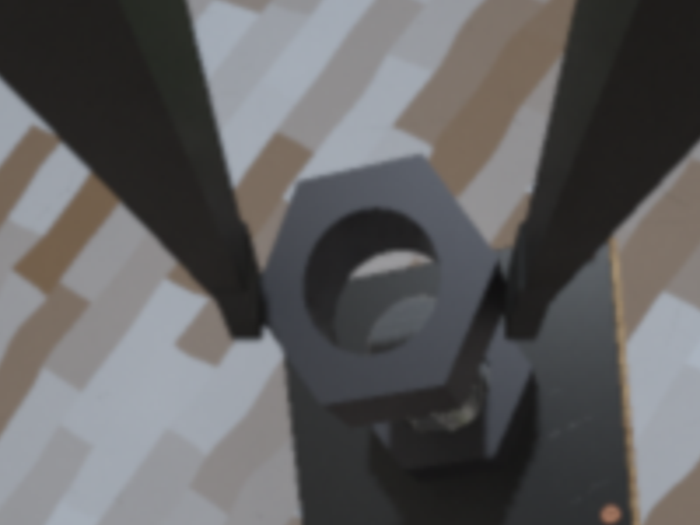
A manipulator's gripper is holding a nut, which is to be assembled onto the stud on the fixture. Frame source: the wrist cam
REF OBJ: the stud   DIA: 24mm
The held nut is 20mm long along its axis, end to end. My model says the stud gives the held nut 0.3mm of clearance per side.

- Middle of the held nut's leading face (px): (396, 318)
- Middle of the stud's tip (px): (417, 351)
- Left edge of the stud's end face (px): (368, 354)
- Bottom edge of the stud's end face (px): (417, 403)
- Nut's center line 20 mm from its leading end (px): (370, 282)
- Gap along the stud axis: 22.0 mm
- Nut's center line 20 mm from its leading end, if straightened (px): (370, 282)
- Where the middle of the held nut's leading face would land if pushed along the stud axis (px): (418, 350)
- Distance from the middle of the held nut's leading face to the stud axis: 0.1 mm
